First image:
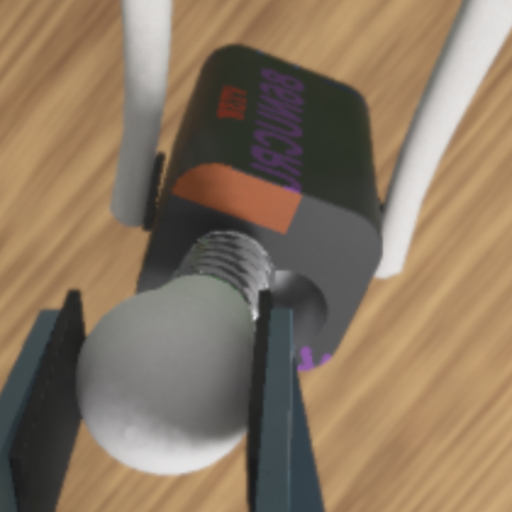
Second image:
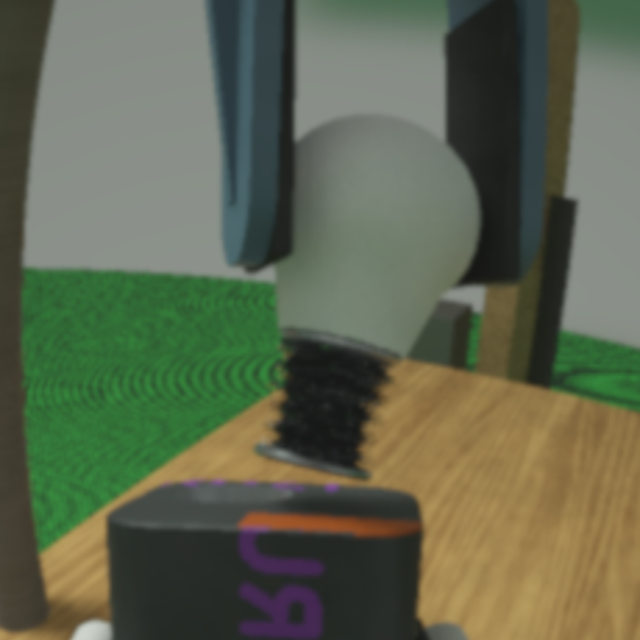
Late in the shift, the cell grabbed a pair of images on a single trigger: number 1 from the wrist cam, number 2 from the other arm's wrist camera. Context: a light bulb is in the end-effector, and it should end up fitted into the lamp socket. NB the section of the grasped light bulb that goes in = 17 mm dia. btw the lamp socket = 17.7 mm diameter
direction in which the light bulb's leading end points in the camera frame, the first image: [0.22, -0.51, 0.83]
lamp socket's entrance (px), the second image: [232, 492]
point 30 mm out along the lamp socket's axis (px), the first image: [276, 405]
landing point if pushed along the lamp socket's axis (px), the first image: [234, 254]
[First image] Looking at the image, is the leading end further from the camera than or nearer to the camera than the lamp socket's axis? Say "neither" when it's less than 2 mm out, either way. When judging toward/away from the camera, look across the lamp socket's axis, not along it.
nearer
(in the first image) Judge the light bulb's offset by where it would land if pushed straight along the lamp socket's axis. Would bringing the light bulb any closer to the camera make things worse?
Yes
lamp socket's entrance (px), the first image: [280, 311]
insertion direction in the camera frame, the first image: [0.00, -0.51, 0.86]
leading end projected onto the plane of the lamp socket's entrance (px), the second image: [311, 505]
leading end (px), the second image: [312, 467]
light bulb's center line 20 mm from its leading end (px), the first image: [199, 328]
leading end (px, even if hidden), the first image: [232, 268]
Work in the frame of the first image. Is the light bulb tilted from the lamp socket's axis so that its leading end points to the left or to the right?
right
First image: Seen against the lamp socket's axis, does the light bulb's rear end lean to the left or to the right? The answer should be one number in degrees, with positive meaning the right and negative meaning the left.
-12
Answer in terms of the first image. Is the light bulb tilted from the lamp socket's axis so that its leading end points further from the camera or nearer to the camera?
nearer
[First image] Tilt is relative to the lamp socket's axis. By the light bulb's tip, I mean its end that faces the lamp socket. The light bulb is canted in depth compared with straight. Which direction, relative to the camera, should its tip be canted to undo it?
Away from the camera
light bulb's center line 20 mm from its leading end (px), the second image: [346, 322]
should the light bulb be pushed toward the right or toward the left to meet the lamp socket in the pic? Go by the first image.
toward the right
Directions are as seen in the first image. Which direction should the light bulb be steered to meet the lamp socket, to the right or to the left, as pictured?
It should be steered to the right.
